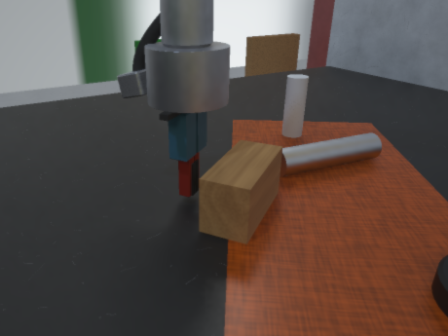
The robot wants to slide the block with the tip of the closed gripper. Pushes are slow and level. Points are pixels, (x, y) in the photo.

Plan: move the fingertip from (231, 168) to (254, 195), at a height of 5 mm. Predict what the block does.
It slides, and turns clockwise by about 30° (seen from above).
